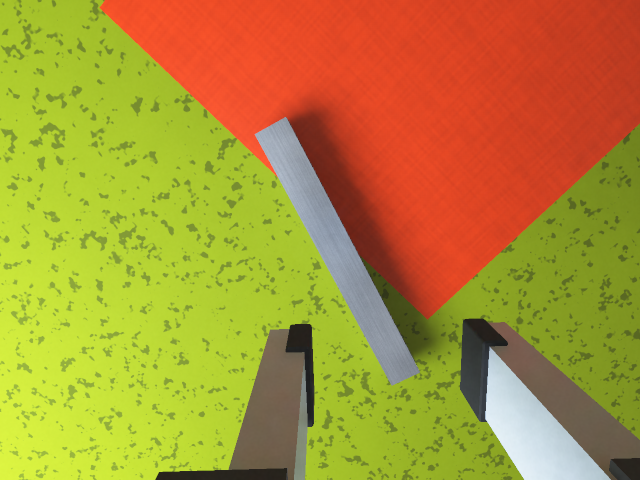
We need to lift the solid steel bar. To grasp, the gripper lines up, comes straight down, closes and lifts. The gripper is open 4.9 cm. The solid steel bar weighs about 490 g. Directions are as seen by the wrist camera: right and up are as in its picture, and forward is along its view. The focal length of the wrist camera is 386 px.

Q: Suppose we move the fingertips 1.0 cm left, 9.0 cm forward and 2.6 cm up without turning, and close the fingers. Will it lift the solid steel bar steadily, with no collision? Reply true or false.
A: false

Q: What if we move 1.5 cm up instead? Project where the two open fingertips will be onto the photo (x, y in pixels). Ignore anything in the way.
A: [313, 313] and [460, 308]

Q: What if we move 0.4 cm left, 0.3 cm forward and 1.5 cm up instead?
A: [301, 313] and [445, 308]

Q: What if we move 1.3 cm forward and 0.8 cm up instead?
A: [313, 328] and [447, 323]

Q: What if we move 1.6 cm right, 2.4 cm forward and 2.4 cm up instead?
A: [353, 279] and [478, 275]

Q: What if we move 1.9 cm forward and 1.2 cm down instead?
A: [314, 374] and [442, 370]

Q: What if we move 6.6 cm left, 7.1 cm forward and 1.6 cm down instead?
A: [188, 348] and [283, 345]

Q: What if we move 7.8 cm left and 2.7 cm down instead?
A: [79, 440] and [226, 435]

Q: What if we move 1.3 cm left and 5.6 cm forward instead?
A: [287, 323] and [390, 320]
